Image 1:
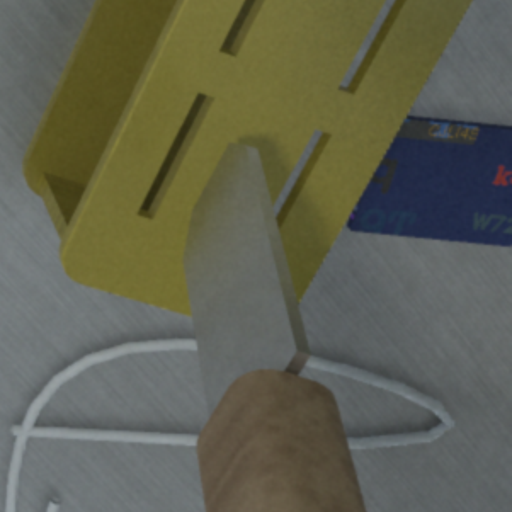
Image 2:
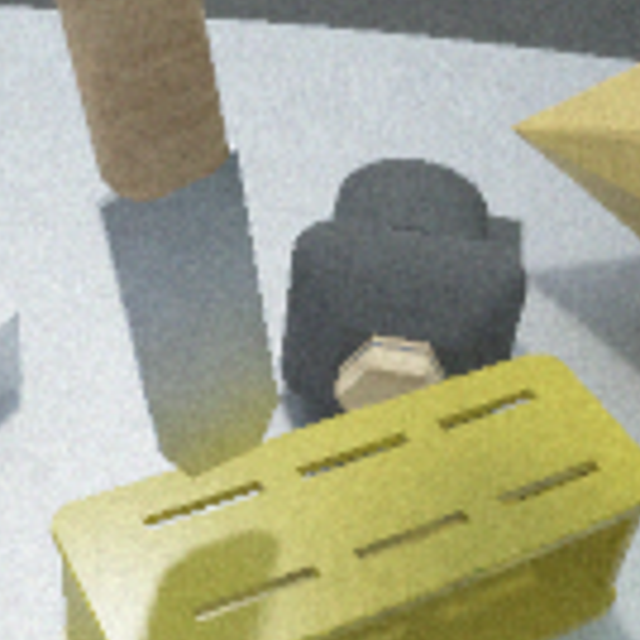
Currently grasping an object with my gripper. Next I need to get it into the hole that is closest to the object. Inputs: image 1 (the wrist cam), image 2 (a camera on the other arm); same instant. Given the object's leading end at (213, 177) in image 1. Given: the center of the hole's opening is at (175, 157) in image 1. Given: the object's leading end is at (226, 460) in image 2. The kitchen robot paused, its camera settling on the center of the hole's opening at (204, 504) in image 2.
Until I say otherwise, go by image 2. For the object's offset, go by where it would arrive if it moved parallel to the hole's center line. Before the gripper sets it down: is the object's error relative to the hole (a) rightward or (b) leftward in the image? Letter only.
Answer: a
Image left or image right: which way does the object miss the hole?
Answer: Image right
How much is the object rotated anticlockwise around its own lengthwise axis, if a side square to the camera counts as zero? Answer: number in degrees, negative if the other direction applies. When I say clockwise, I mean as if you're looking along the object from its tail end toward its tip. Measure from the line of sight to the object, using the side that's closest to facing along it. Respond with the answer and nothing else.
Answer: 20
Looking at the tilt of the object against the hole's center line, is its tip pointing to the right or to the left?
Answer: Right
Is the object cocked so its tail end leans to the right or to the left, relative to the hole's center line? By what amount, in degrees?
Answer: 11 deg left
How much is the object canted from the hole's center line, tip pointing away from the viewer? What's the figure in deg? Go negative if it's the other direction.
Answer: -1
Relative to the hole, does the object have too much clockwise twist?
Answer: No.
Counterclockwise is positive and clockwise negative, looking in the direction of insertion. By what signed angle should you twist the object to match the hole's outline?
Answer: -3°
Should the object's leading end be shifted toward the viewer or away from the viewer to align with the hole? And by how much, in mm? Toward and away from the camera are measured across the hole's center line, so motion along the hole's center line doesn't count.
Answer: 0.3 mm away
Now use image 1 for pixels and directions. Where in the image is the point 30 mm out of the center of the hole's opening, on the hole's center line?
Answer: (230, 242)
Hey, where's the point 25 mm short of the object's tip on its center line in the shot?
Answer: (232, 269)
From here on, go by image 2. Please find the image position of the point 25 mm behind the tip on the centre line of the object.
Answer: (202, 347)
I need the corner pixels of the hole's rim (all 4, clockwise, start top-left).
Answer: (140, 518), (259, 479), (266, 491), (147, 530)
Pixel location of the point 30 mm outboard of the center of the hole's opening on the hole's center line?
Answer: (212, 379)
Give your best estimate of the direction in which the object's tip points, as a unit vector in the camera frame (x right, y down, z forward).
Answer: [0.19, 0.74, 0.64]
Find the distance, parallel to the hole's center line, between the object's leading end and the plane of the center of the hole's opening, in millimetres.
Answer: 11.9 mm
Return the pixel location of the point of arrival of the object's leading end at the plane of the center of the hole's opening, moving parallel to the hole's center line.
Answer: (222, 507)
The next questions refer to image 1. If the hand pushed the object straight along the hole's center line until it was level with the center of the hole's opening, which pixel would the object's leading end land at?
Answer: (191, 146)
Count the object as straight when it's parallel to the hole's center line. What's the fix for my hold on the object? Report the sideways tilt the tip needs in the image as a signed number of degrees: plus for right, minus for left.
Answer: -9°
